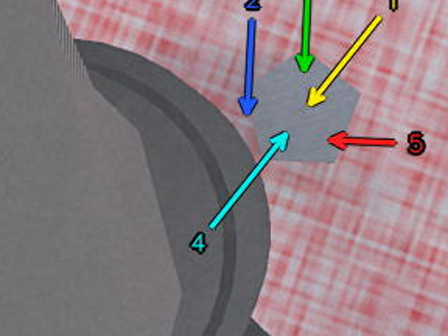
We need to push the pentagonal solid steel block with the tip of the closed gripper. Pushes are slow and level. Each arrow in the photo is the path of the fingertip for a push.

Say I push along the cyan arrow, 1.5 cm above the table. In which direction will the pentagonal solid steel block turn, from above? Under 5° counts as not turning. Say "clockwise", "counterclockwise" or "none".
none
